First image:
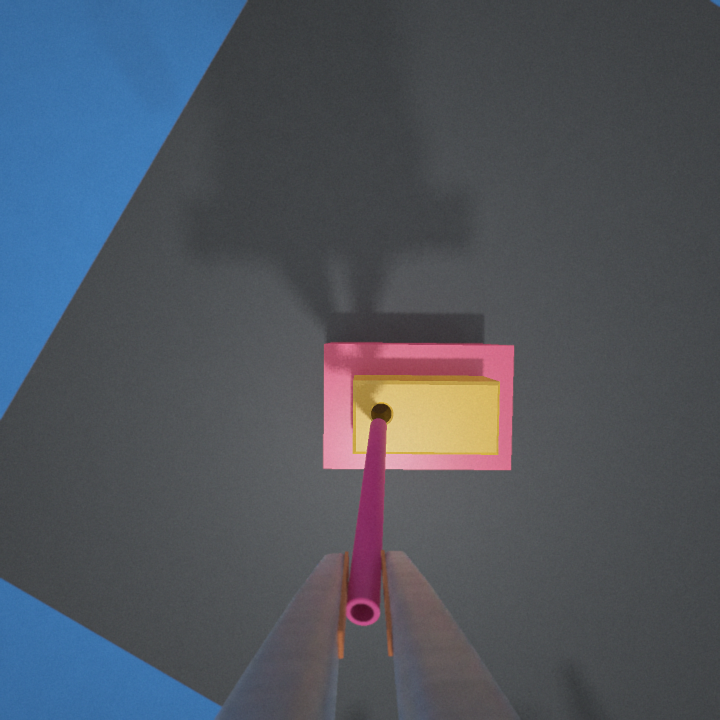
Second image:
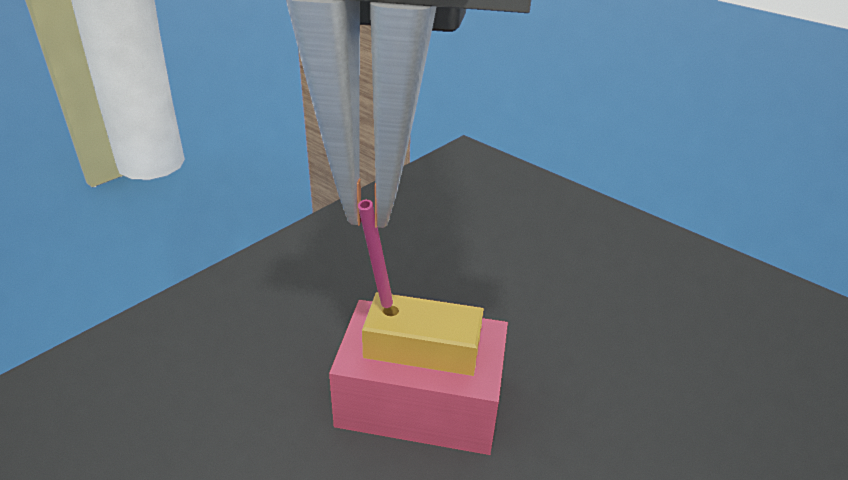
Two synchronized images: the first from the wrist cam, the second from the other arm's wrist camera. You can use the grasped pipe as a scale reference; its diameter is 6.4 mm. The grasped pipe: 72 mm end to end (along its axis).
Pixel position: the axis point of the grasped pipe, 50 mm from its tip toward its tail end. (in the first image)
(370, 523)
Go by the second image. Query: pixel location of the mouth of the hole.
(390, 309)
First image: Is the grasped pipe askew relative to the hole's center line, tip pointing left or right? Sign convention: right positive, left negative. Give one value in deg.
4.6
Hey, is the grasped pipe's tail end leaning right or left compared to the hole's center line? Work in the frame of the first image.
Left
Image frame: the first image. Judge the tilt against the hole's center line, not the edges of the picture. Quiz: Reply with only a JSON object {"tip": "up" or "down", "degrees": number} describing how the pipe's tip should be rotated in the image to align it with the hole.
{"tip": "down", "degrees": 12.8}
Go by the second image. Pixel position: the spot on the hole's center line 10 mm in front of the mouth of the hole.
(390, 295)
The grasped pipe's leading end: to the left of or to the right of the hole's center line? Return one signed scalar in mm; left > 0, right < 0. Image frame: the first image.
1
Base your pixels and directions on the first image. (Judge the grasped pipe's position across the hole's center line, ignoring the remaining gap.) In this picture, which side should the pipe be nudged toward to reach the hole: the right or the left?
It should be nudged toward the right.
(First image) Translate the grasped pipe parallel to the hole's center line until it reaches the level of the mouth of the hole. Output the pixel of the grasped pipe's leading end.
(377, 421)
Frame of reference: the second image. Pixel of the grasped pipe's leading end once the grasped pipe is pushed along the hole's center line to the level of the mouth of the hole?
(387, 313)
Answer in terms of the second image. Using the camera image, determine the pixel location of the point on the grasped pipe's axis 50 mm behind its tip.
(372, 238)
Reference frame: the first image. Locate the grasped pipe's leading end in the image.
(378, 426)
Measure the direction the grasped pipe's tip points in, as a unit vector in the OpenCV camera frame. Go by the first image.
[0.07, -0.26, 0.96]
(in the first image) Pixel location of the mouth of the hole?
(381, 414)
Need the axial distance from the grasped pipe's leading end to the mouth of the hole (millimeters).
7 mm
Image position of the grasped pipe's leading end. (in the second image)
(386, 302)
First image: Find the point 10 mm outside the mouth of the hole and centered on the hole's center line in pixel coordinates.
(382, 420)
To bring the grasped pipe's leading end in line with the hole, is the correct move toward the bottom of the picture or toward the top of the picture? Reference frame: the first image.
Up
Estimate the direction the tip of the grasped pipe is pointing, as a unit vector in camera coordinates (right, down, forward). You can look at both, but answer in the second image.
[0.09, 0.66, 0.74]
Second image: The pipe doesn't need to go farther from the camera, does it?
Yes, it does.
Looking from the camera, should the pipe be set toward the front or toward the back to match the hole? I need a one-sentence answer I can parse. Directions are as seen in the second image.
It should be set toward the back.
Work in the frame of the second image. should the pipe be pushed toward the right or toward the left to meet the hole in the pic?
toward the right
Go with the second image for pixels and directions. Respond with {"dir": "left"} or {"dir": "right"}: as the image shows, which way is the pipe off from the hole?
{"dir": "left"}
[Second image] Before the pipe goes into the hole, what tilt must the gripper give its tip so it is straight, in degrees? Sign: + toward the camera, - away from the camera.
+11.6°
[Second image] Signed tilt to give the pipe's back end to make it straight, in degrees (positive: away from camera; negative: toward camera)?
+11.6°
